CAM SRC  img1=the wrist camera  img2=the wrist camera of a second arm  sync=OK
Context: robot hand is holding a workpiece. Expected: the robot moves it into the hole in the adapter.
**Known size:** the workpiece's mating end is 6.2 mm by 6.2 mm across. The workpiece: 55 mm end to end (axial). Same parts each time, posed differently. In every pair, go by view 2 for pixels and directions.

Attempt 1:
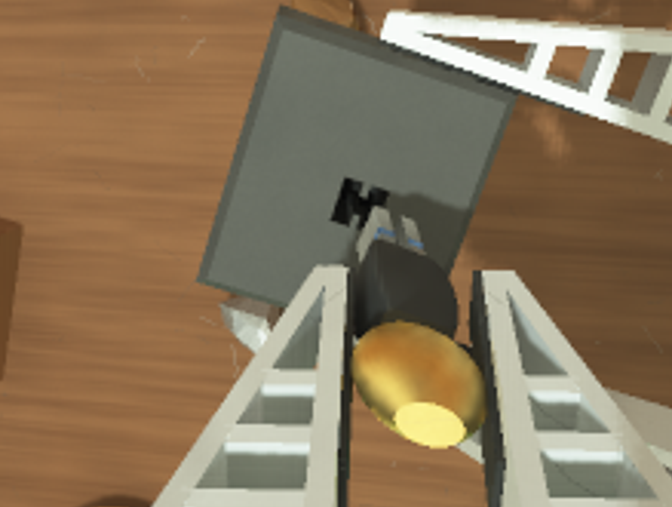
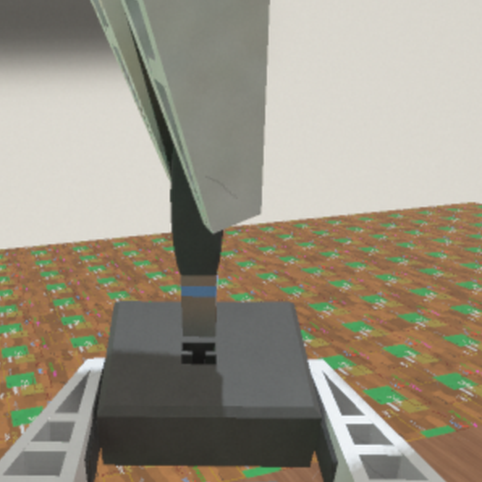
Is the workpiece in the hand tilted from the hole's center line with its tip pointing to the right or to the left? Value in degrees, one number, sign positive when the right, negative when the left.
2
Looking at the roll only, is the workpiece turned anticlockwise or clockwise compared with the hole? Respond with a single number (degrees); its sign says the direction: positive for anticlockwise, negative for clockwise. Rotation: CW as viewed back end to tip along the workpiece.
-4
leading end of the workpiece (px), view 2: (199, 327)

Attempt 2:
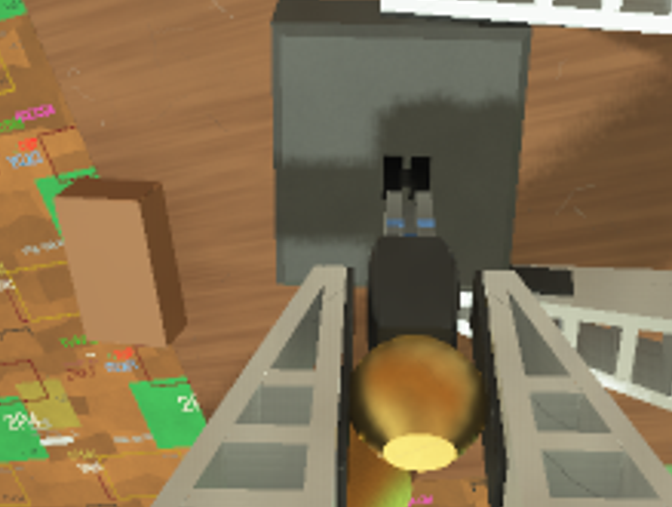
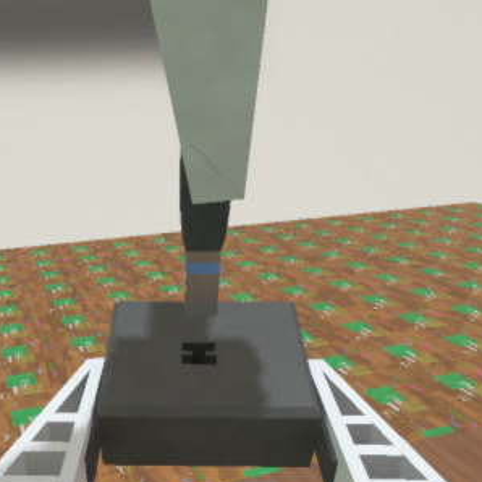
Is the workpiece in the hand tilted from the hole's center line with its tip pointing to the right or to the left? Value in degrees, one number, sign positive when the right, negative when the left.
0
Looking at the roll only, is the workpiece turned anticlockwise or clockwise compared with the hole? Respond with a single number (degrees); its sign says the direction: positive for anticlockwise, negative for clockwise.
0
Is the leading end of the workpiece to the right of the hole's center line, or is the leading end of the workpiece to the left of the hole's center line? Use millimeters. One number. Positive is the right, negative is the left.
0
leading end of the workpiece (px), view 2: (200, 306)

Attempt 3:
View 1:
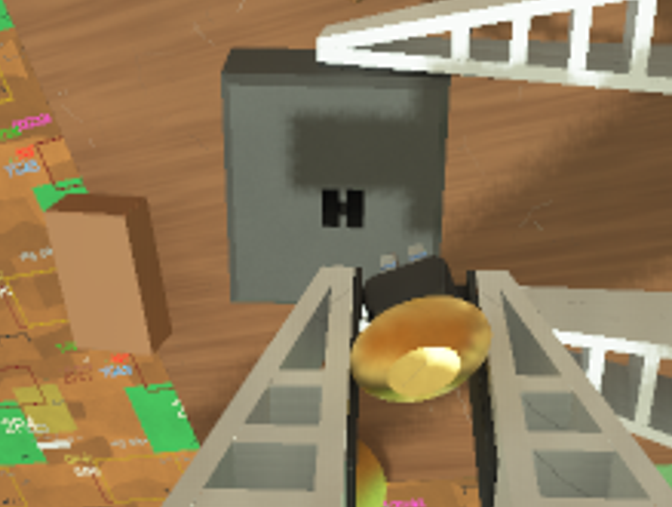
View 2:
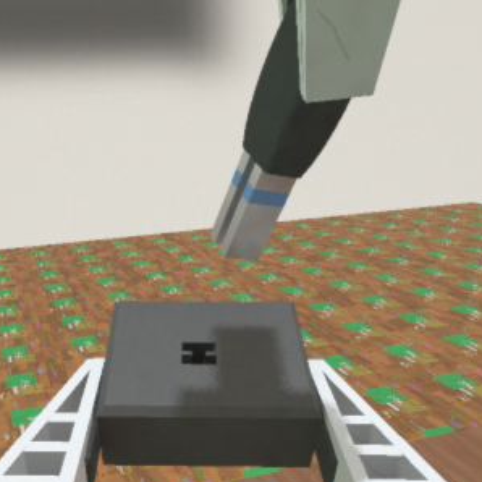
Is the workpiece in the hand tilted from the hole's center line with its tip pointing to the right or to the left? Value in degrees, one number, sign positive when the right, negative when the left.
-18
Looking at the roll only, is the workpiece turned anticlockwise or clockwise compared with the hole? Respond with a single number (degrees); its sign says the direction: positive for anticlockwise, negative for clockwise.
21
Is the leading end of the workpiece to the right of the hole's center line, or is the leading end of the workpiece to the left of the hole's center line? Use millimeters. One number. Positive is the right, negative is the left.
5
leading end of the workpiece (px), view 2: (233, 248)

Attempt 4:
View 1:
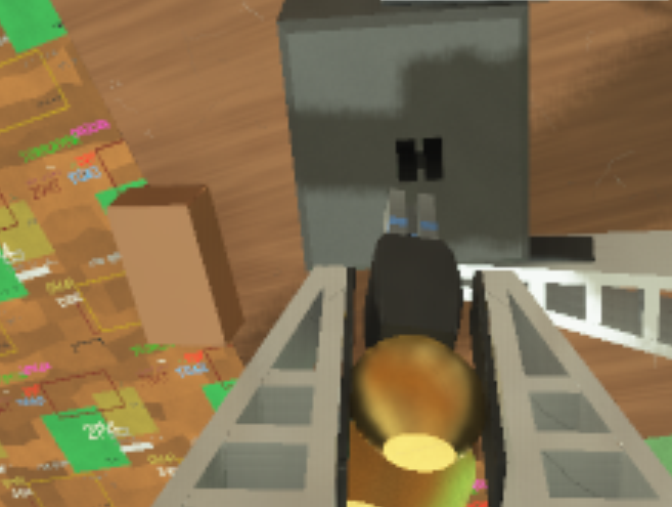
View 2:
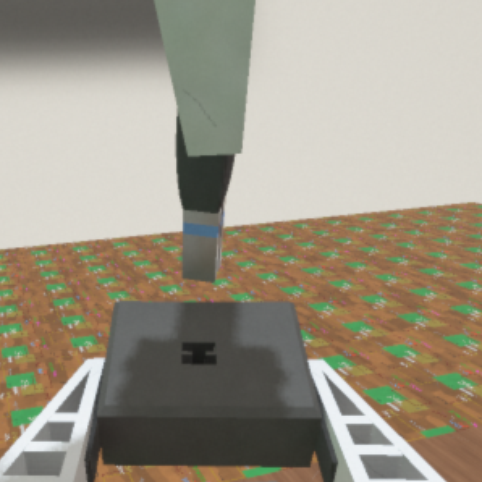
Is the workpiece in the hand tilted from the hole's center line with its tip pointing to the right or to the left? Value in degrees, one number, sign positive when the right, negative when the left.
-1
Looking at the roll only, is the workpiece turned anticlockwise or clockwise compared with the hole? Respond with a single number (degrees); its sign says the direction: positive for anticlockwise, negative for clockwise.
-13
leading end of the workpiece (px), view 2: (201, 272)

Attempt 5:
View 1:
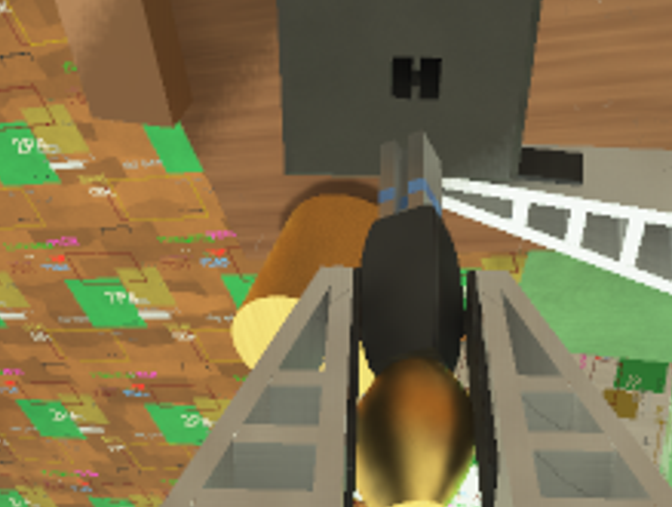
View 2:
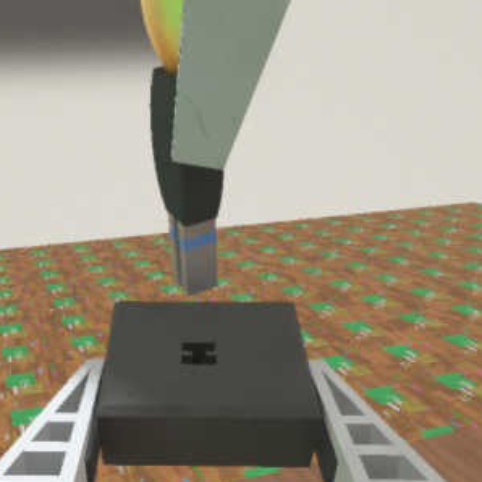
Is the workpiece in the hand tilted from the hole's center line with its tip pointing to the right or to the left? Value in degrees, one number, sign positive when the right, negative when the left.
4
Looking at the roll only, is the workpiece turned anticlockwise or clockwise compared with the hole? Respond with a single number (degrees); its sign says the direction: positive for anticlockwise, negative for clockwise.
26
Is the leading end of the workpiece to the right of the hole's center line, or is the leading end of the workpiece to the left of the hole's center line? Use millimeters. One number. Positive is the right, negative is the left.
-1
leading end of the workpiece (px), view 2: (195, 283)
